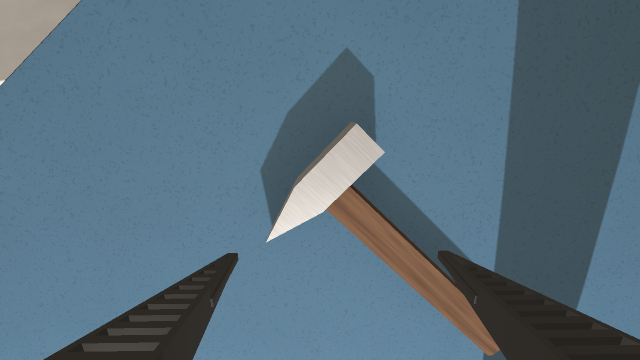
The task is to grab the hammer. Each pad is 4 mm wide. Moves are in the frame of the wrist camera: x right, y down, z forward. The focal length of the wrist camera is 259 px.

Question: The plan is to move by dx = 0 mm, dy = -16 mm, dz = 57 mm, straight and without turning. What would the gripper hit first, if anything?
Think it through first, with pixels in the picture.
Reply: Path of the gripper's tip: (338, 255) to (332, 213)
Height above the table: 86 mm to 28 mm
Nothing is in the way.
Answer: Nothing
